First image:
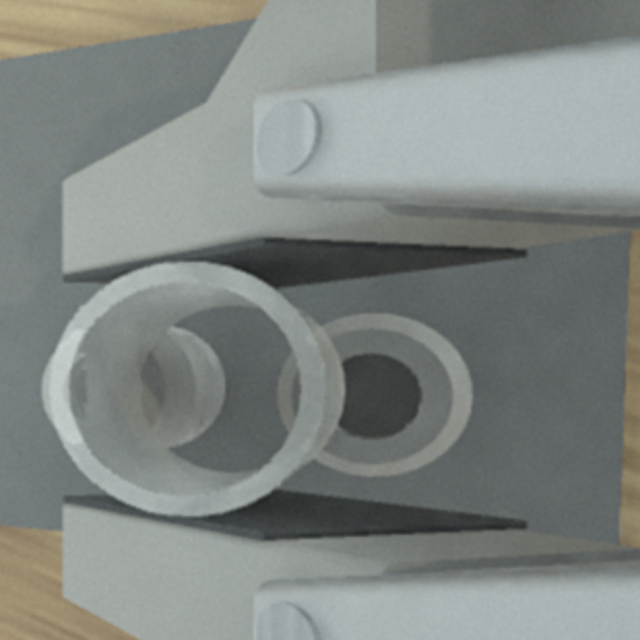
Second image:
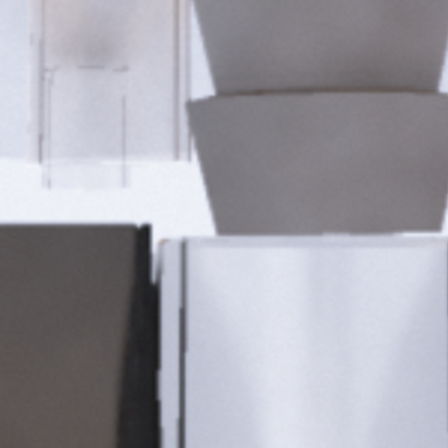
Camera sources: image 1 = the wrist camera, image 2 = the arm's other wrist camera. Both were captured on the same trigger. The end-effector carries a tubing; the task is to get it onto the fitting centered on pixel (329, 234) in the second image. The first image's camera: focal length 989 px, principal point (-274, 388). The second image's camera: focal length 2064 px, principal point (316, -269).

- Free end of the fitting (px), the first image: (369, 396)
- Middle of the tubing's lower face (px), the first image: (228, 388)
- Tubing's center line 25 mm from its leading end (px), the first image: (179, 388)
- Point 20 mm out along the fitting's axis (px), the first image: (365, 402)
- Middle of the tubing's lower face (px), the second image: (316, 238)
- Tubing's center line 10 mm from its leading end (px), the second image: (316, 414)
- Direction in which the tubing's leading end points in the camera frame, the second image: [0.00, -0.98, 0.21]
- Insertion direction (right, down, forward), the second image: [-0.01, -0.97, 0.23]
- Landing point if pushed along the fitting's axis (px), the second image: (316, 232)
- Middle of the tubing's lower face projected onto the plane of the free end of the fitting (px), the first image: (228, 388)

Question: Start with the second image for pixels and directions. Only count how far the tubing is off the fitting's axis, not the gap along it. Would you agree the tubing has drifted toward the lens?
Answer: No

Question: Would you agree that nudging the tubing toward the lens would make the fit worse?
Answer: No

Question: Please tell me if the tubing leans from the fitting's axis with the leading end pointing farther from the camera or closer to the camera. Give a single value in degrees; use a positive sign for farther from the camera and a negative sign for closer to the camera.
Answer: -1
